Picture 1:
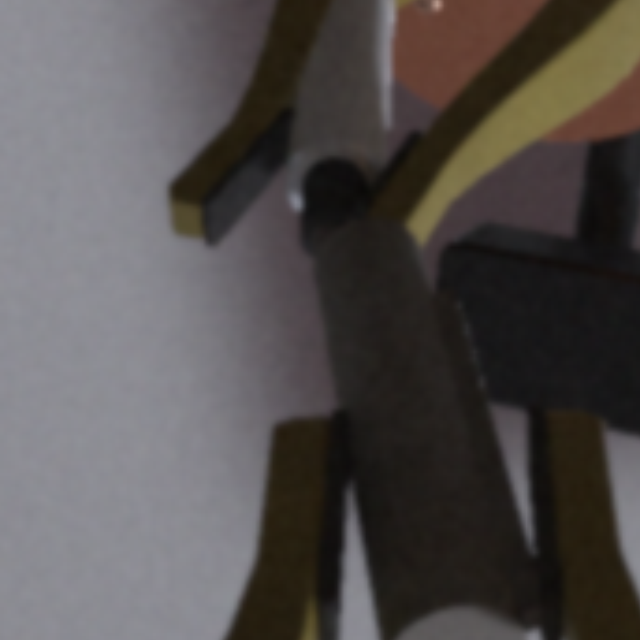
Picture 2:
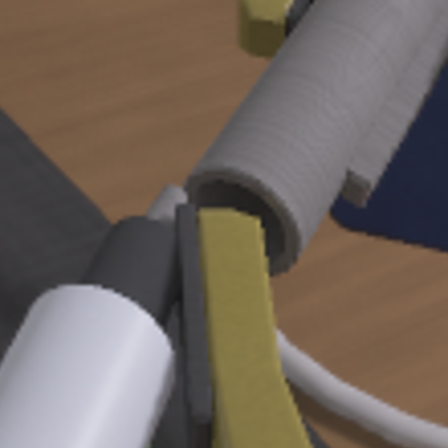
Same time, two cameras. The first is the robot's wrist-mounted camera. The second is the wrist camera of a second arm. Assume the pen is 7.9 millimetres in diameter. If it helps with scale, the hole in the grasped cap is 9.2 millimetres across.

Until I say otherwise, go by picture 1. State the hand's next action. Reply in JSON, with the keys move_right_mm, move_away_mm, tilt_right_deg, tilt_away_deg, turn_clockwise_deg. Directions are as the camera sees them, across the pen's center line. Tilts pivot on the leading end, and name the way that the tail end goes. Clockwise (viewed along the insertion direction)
{"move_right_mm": -4.3, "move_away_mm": 4.9, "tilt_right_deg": -10, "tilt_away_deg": -4, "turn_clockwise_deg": 0}
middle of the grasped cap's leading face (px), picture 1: (367, 260)
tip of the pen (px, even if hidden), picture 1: (326, 274)
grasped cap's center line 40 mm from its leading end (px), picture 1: (434, 558)
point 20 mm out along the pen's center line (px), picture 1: (315, 394)
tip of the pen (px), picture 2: (174, 196)
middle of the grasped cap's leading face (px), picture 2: (238, 223)
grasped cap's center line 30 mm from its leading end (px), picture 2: (367, 29)
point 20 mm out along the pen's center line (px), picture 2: (237, 66)
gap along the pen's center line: 3.8 mm
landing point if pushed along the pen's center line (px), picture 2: (226, 252)
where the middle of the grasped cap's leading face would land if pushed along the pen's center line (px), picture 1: (368, 240)
